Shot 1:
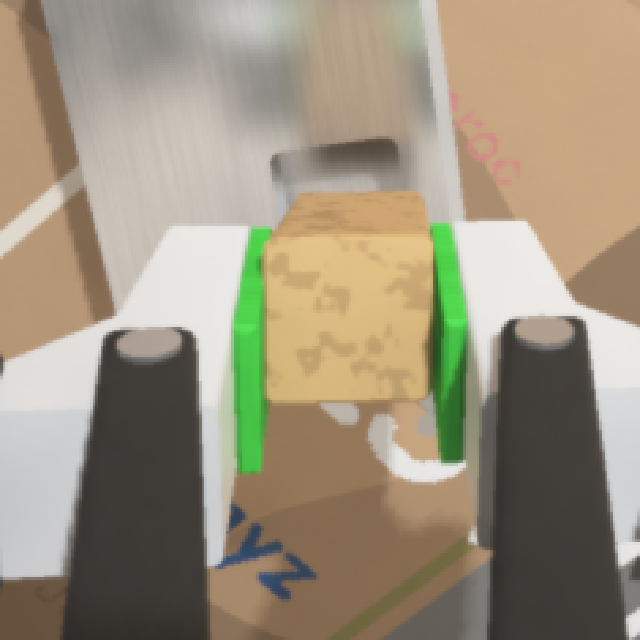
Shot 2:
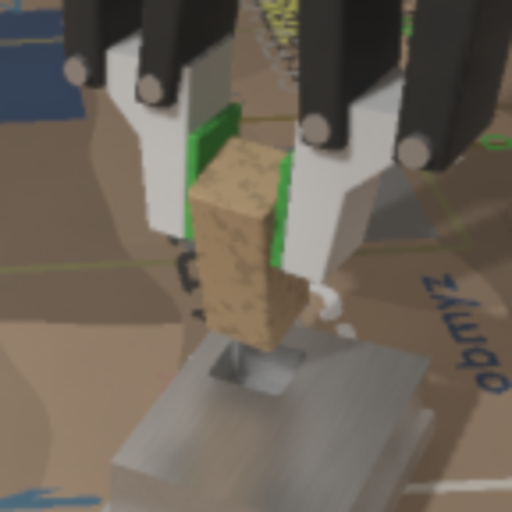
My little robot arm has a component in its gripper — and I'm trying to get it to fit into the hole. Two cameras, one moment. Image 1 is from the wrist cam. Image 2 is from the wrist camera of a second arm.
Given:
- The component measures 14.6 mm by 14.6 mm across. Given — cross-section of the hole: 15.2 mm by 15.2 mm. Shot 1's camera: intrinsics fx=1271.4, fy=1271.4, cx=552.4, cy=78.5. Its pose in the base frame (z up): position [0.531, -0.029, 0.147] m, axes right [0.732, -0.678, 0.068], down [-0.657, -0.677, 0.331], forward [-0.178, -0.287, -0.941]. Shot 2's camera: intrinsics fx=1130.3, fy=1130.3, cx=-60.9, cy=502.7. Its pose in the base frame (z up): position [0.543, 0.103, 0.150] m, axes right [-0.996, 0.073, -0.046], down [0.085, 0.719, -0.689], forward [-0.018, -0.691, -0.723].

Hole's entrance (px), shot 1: [341, 202]
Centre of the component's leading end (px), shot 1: [360, 254]
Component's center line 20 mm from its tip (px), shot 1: [354, 286]
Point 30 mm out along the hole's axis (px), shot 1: [340, 326]
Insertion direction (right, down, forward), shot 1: [-0.15, -0.32, 0.94]
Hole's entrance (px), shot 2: [257, 364]
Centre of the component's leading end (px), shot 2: [257, 314]
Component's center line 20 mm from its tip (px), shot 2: [252, 242]
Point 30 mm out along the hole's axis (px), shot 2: [270, 229]
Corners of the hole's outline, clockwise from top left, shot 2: [236, 333], [309, 352], [280, 396], [205, 375]
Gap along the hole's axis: 9.7 mm
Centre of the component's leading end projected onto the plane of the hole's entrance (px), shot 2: [253, 354]
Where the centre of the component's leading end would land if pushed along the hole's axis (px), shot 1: [359, 218]
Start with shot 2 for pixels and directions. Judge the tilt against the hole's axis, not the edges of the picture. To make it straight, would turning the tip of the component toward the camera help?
Yes
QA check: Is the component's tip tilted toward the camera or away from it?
The tip is tilted 17° away from the camera.
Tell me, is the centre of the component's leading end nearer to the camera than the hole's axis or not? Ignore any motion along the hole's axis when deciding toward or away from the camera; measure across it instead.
No
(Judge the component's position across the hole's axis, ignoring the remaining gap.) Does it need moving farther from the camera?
No.
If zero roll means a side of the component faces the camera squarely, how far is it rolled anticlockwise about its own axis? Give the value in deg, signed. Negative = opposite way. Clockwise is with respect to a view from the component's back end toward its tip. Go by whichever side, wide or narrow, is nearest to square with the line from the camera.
-34
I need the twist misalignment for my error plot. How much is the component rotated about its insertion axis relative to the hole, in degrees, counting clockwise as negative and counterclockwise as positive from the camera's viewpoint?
-8°
